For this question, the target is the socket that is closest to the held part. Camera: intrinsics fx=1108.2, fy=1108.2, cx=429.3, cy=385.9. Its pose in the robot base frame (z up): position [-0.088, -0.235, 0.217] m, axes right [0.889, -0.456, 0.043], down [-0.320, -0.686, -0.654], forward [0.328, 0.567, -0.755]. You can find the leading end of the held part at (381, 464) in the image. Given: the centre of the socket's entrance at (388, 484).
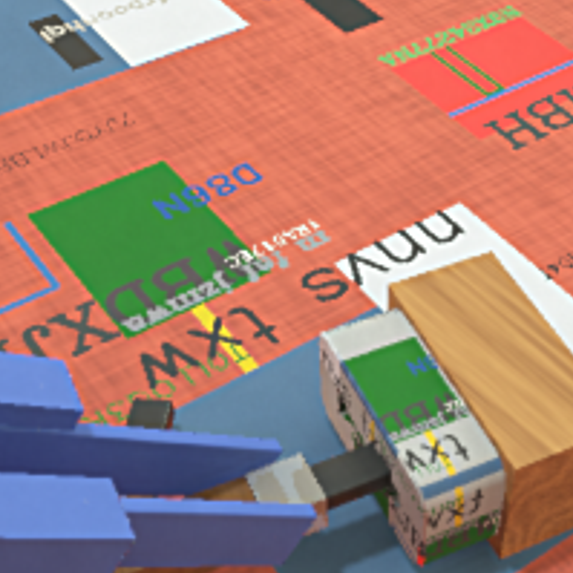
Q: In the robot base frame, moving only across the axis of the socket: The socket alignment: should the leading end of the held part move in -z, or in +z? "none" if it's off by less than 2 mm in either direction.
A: -z

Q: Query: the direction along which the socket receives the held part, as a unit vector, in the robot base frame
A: [1.00, 0.00, 0.00]

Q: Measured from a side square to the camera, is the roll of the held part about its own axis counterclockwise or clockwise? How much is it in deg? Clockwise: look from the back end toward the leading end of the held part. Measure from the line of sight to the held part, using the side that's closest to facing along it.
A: Unclear from this view: somewhere between 23° counterclockwise and 54° counterclockwise. A closer look or another angle would help.

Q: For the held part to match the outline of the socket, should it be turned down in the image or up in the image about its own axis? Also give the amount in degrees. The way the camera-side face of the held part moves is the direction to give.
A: Hard to tell from this view: probably between 10° up and 21° down. I'd look again from closer, or from another side.

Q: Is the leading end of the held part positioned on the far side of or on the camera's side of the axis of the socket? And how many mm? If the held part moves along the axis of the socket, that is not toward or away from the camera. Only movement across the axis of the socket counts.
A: Can't tell exactly from this view: probably between 8.0 mm to the camera's side and 3.0 mm to the far side. I'd look again from closer, or from another side.

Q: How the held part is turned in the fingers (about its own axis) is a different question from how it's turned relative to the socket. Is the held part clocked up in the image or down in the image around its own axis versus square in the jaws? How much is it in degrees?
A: Can't tell exactly from this view: somewhere between 20° up and 10° down. A closer look or another angle would help.

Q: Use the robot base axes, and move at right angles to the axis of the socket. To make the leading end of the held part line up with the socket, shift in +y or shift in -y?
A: -y

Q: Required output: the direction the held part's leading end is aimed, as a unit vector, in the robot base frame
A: [1.00, 0.00, 0.00]
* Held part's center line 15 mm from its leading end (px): (319, 488)
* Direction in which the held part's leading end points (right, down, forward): [0.89, -0.32, 0.33]
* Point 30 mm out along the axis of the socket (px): (261, 533)
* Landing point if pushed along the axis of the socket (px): (382, 464)
